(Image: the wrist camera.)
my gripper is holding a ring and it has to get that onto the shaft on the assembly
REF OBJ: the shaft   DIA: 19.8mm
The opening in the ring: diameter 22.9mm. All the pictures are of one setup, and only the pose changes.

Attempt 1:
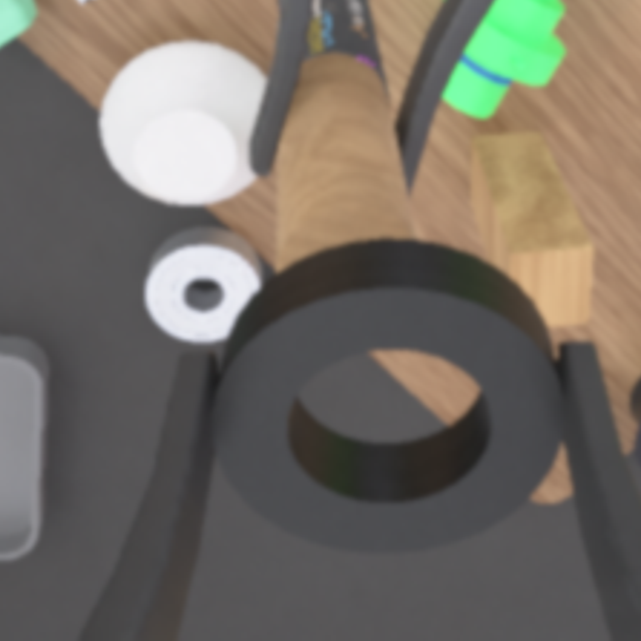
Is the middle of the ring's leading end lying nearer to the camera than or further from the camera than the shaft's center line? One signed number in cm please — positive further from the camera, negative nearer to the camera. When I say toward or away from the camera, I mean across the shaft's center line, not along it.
0.14

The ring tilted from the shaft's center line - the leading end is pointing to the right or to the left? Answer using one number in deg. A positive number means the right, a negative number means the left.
5.0

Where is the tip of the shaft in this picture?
(349, 271)

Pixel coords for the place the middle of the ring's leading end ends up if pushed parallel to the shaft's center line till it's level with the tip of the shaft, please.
(375, 277)

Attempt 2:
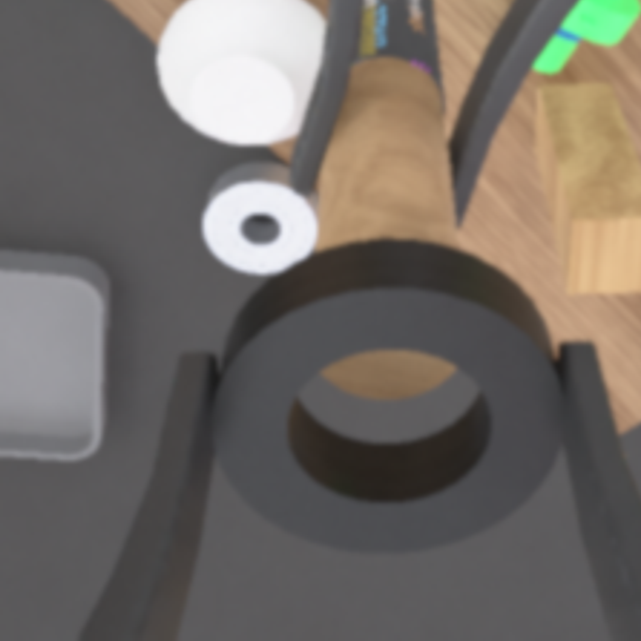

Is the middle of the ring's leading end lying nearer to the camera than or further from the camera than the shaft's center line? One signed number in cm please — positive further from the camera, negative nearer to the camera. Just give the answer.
0.00

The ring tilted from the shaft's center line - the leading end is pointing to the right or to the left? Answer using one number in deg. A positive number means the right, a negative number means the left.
0.0

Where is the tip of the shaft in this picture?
(388, 339)

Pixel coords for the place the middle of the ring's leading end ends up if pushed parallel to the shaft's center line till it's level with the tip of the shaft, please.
(388, 339)

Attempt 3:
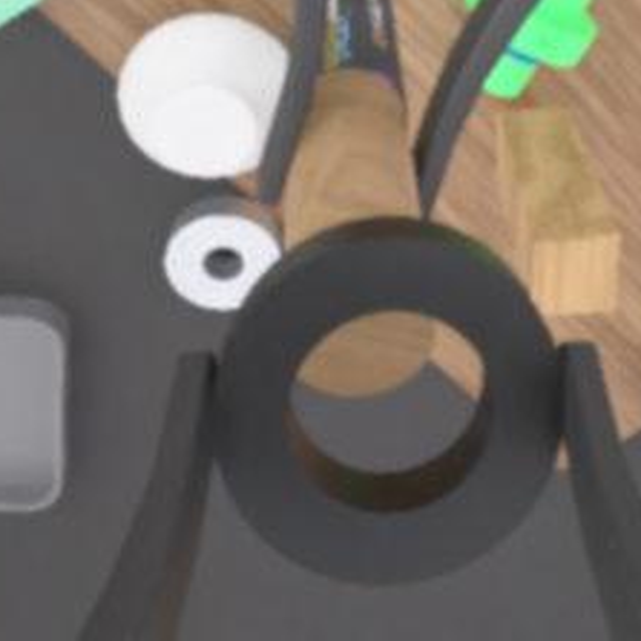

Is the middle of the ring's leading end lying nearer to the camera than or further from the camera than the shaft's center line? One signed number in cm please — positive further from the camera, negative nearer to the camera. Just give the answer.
-0.05

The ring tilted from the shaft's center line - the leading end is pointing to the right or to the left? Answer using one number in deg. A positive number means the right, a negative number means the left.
-1.4

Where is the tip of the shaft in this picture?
(358, 333)

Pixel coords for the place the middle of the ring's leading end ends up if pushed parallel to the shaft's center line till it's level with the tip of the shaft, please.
(382, 328)
